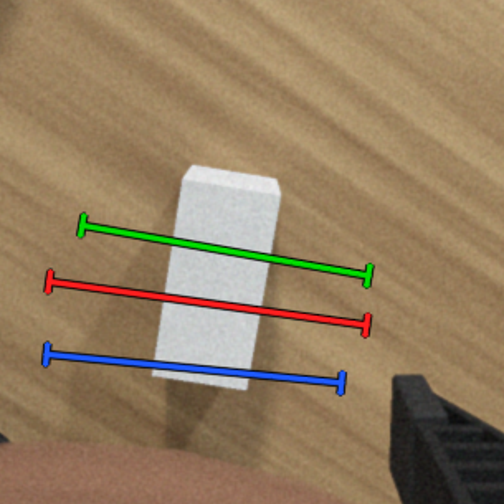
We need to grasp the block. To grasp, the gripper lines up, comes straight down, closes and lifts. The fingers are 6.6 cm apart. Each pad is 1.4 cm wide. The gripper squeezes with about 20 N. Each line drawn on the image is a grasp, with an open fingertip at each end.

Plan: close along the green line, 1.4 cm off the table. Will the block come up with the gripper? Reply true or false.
true
